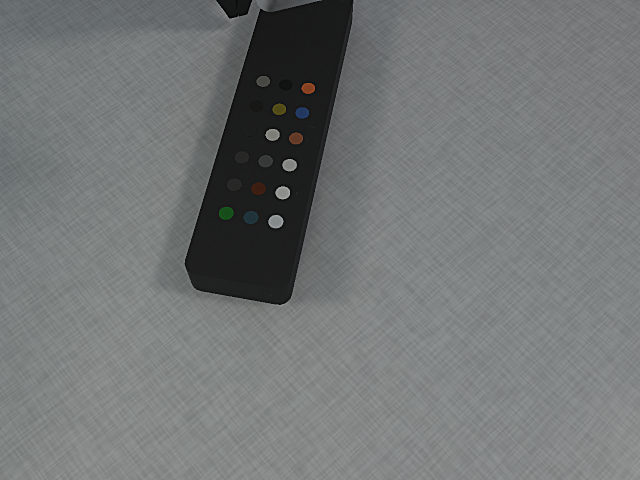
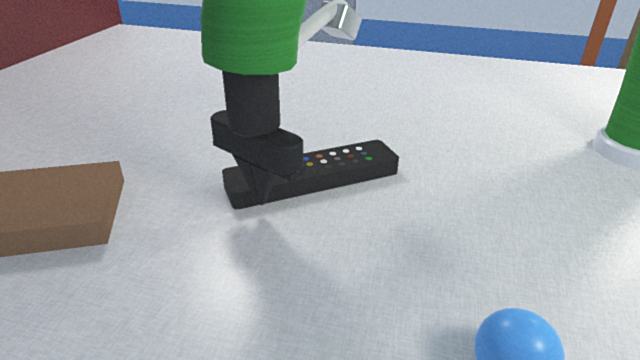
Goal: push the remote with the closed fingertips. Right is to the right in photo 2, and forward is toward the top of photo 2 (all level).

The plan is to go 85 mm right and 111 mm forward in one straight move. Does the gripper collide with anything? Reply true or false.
true
